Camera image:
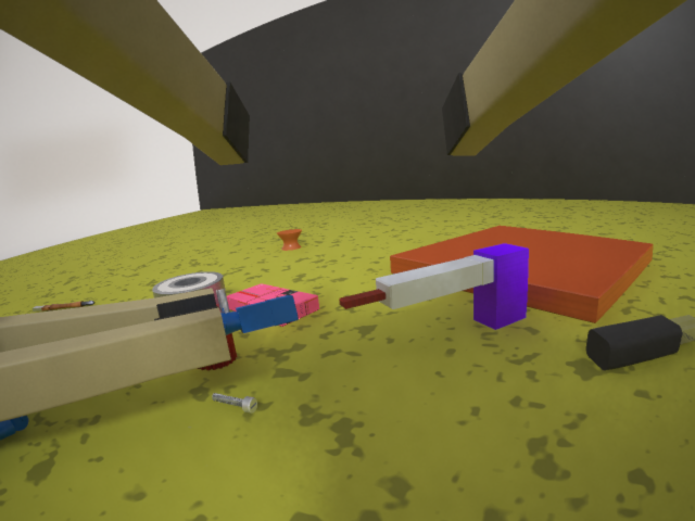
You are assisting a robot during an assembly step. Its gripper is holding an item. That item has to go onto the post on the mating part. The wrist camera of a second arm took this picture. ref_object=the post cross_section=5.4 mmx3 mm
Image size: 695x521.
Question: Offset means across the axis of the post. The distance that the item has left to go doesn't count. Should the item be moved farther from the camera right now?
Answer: No
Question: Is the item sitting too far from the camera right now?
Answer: Yes
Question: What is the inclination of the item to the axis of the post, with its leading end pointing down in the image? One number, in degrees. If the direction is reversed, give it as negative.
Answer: -1
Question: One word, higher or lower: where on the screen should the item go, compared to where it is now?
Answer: lower
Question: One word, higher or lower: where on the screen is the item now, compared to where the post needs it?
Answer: higher
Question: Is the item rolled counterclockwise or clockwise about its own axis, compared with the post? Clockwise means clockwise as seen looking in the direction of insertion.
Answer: Counterclockwise
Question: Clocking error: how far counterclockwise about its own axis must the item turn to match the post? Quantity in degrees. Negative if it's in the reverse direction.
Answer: -16
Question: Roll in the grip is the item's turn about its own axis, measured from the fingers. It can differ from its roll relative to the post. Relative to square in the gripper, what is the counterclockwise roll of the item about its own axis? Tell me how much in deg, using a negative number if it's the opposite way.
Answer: 16
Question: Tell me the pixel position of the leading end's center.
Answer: [292, 307]
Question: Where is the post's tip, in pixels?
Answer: [341, 303]
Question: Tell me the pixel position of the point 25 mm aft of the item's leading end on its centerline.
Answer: [226, 323]
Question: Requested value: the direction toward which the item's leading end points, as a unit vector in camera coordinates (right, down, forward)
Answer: [0.91, -0.21, 0.35]
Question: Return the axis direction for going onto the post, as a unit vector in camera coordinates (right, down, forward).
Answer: [0.91, -0.18, 0.38]
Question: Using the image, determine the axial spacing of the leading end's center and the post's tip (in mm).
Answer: 18 mm
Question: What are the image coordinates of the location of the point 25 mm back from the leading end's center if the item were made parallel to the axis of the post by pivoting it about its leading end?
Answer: [226, 321]
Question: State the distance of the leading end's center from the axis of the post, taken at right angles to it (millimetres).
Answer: 4 mm
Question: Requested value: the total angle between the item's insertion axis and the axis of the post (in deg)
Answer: 2°
